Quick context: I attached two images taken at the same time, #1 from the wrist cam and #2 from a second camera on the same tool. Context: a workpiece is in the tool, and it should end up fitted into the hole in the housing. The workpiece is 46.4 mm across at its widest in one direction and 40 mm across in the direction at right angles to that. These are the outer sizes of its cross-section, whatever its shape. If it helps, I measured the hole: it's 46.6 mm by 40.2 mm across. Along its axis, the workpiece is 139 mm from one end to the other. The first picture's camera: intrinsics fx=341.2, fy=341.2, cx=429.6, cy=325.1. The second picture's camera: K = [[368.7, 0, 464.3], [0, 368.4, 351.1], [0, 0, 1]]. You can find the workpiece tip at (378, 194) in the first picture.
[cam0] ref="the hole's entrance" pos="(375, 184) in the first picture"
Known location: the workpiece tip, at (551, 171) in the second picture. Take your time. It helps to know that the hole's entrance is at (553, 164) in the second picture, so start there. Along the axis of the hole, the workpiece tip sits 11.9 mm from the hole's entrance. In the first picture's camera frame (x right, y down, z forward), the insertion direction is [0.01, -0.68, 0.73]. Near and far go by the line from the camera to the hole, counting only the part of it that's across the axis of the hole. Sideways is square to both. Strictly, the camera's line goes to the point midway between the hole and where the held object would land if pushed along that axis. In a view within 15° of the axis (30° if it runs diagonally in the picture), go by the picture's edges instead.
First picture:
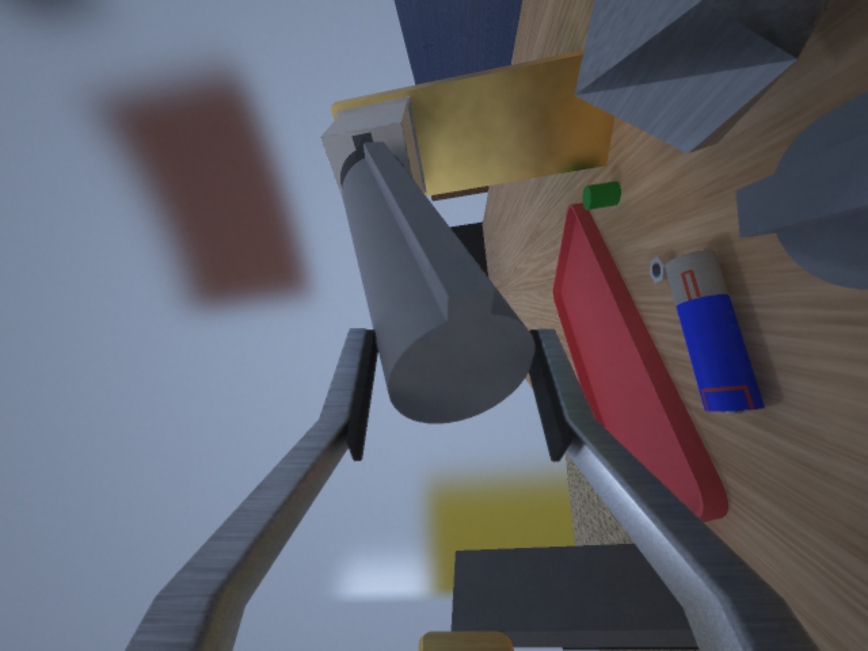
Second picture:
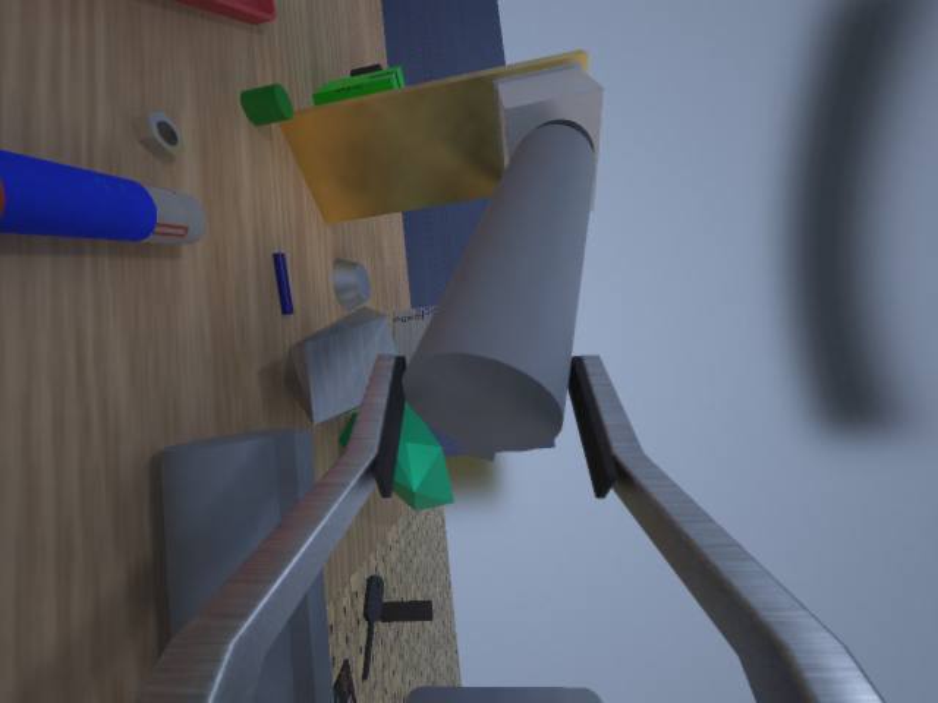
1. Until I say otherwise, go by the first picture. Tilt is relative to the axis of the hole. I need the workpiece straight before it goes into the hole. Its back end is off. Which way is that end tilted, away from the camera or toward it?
Toward the camera.
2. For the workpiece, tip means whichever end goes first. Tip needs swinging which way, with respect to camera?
Toward the camera.
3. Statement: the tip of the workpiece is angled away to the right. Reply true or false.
false
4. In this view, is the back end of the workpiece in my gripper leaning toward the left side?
No
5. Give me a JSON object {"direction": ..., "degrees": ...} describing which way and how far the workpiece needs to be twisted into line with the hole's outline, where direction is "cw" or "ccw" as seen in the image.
{"direction": "ccw", "degrees": 9.9}
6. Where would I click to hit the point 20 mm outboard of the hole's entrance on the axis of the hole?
(370, 198)
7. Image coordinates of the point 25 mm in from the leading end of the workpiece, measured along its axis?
(386, 211)
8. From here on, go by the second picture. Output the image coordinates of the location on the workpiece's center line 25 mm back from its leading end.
(544, 194)
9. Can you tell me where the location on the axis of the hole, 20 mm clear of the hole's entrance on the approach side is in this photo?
(560, 180)
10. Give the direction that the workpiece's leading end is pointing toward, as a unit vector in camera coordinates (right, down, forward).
[0.27, -0.73, 0.63]
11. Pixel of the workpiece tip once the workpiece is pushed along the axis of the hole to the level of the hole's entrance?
(547, 162)
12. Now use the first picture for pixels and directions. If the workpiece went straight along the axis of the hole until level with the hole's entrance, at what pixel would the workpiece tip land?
(381, 186)
